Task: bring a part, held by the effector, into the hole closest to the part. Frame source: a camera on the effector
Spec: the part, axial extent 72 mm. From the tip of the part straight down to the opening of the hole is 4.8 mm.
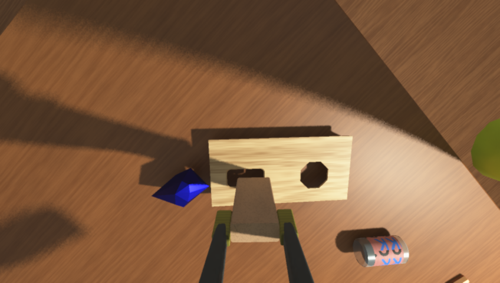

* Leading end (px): (253, 184)
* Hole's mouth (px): (245, 178)
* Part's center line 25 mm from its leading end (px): (254, 197)
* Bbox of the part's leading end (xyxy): [237, 177, 270, 191]
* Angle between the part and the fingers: 7°
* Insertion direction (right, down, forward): [-0.09, -0.23, 0.97]
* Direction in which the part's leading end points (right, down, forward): [0.01, -0.23, 0.97]
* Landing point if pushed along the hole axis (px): (253, 182)

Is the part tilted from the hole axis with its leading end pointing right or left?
Right

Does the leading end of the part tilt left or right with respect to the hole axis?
Right

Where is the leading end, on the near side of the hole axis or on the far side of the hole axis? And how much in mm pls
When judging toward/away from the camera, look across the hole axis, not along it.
5 mm to the far side
